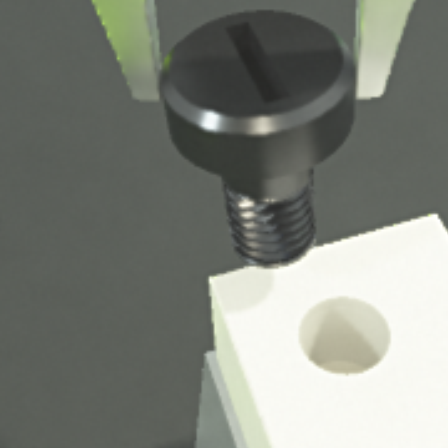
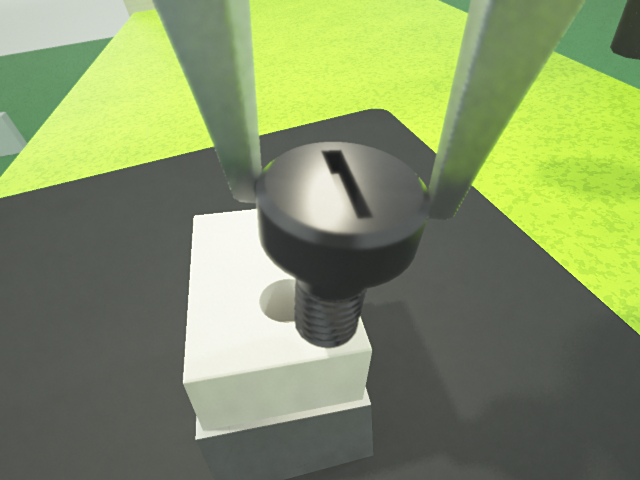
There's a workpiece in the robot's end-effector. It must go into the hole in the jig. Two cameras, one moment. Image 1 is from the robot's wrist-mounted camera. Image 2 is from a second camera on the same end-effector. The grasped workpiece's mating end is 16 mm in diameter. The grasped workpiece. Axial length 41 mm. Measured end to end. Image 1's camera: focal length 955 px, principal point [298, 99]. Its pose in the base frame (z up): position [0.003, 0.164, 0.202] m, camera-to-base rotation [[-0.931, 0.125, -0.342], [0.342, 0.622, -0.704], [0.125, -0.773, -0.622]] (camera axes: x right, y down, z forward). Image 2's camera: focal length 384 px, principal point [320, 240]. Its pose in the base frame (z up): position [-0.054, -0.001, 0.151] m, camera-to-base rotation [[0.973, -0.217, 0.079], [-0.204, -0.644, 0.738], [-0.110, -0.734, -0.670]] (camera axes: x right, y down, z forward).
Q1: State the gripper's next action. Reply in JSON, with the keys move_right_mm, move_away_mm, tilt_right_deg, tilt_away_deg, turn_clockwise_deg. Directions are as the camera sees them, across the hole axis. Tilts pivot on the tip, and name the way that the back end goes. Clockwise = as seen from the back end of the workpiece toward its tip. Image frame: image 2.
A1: {"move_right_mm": -10.1, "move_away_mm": 15.9, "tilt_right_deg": -3, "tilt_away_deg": 2, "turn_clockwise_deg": 0}
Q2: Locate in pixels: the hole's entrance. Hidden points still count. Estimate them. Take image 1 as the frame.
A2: [344, 334]
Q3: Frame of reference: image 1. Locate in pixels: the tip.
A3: [273, 237]
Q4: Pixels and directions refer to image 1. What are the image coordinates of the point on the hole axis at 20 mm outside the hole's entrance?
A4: [348, 263]
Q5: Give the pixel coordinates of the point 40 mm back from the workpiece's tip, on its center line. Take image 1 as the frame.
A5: [256, 65]
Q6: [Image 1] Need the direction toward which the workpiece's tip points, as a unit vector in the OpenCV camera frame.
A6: [0.05, 0.76, 0.64]
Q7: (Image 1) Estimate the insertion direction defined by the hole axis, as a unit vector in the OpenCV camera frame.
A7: [0.00, 0.75, 0.66]
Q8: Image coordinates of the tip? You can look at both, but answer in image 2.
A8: [326, 321]
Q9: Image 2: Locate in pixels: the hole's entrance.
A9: [287, 299]
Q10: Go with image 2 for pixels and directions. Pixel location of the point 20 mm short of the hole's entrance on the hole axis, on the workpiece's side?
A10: [284, 248]
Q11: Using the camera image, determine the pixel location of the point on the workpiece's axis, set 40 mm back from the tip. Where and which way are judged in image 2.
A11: [343, 185]
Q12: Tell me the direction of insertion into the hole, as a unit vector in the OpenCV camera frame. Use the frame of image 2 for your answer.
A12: [-0.02, 0.76, 0.65]
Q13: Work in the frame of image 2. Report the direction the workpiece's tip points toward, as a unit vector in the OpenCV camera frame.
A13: [-0.07, 0.73, 0.68]
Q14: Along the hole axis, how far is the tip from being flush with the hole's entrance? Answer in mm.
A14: 10.3 mm
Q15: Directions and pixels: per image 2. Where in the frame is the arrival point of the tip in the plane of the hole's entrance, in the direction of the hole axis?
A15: [324, 345]
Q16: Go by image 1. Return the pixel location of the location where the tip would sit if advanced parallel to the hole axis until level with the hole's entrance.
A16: [274, 272]
